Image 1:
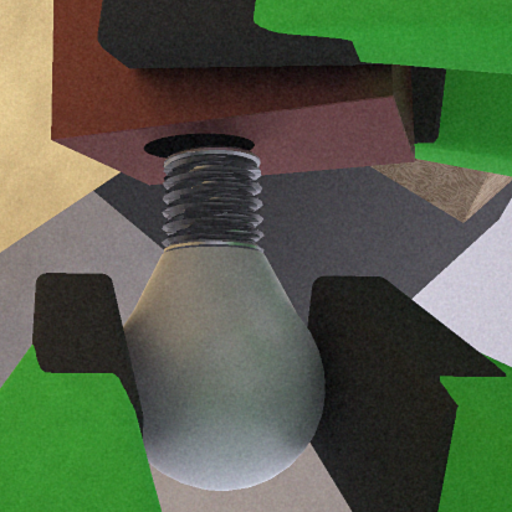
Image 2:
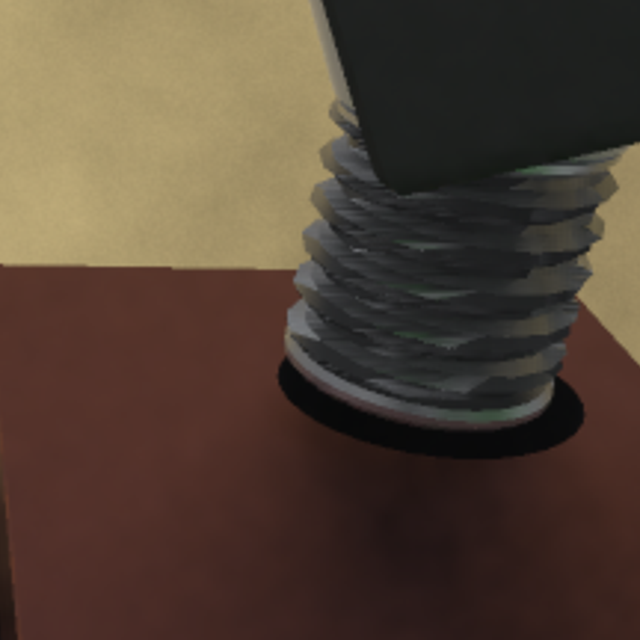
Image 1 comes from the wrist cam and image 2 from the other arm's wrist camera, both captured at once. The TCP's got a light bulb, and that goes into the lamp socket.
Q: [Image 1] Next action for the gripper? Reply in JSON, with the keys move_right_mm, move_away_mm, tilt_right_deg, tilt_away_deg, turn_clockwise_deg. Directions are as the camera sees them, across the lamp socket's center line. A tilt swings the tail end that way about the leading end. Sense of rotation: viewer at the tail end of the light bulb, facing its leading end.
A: {"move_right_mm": -1.6, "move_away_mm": -0.7, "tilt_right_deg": 0, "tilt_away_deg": 5, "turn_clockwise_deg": 0}
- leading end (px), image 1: (211, 160)
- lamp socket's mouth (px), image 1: (198, 147)
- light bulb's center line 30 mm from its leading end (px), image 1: (214, 412)
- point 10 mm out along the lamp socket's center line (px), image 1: (199, 228)
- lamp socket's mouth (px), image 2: (428, 389)
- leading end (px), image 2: (413, 371)
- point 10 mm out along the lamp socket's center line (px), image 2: (461, 177)
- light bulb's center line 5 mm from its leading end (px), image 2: (440, 266)
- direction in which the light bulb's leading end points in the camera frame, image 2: [-0.10, 0.89, 0.44]
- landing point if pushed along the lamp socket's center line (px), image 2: (409, 401)
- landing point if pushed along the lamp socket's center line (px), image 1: (211, 148)
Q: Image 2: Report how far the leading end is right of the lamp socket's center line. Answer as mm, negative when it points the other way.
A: -1
